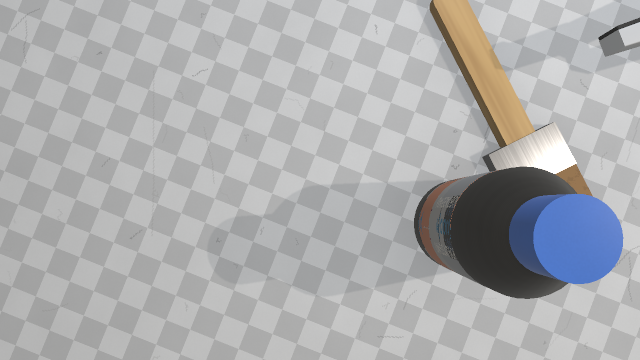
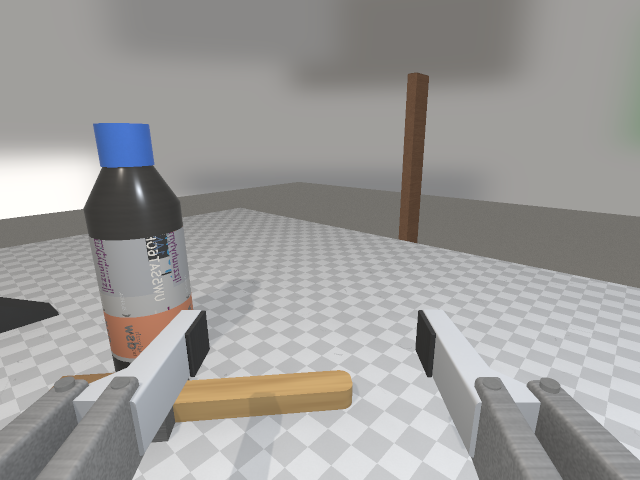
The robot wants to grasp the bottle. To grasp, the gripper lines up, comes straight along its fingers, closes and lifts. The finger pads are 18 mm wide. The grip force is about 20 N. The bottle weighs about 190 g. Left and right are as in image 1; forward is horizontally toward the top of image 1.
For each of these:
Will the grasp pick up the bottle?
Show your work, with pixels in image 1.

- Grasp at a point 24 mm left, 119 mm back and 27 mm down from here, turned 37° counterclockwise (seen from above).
Open fingertips: (437, 158) and (579, 248)
Their height above the table: 43 mm
Way in: clear.
The fingers overlap it by 8 mm from their tips.
They only catch its edge, so the first finger pushes it aside.
Answer: No
